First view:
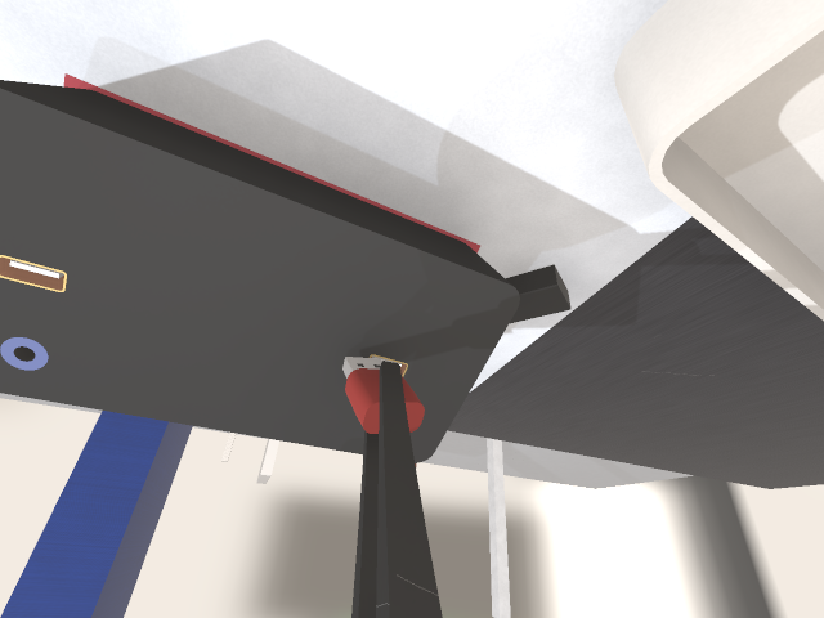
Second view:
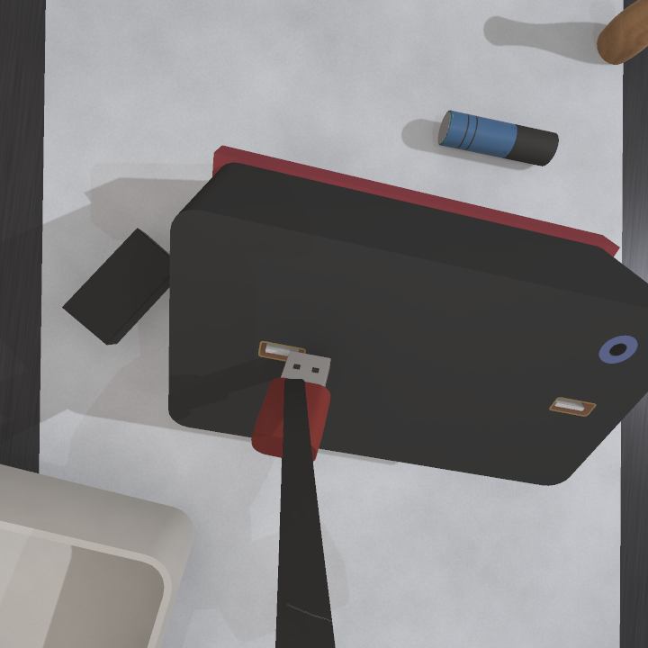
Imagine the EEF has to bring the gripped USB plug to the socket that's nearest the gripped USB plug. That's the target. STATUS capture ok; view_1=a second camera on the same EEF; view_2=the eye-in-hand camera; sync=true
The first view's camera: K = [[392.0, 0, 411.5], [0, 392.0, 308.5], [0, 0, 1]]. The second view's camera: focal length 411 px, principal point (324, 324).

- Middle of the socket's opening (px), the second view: (281, 352)
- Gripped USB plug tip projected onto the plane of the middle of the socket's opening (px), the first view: (361, 361)
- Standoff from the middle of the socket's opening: 1.3 mm
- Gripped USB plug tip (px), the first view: (362, 363)
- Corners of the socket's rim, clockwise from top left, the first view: (371, 355), (407, 364), (401, 377), (365, 368)
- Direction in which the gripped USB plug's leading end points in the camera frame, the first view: [-0.38, -0.33, 0.87]
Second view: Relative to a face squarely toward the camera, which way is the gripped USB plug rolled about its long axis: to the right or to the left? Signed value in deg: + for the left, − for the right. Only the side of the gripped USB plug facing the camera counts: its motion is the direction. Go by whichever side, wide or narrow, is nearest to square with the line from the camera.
9
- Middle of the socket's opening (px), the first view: (386, 366)
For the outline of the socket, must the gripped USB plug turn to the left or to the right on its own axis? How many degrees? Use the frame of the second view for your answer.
8° right
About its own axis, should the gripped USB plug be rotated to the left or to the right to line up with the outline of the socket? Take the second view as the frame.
Right
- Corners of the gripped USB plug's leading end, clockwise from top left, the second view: (290, 350), (331, 357), (329, 368), (289, 360)
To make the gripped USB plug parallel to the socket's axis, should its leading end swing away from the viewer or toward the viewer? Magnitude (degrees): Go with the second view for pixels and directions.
9° away
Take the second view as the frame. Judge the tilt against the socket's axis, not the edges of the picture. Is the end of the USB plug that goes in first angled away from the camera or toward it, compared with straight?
toward
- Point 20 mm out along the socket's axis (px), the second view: (273, 402)
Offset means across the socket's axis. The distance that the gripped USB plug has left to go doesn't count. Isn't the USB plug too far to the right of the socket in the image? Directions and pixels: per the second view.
Yes
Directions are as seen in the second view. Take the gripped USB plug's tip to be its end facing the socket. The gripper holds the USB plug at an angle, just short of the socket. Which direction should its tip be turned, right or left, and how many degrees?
Left, 8 degrees
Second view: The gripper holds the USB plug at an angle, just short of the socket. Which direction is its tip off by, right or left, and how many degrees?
Right, 8 degrees
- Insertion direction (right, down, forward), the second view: [0.02, -0.56, 0.83]
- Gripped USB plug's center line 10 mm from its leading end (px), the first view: (371, 379)
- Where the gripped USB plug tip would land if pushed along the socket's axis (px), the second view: (310, 356)
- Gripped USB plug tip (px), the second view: (310, 359)
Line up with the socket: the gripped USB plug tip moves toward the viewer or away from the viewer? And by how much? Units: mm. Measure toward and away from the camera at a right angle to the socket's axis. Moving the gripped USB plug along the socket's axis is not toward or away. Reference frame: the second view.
0.1 mm toward
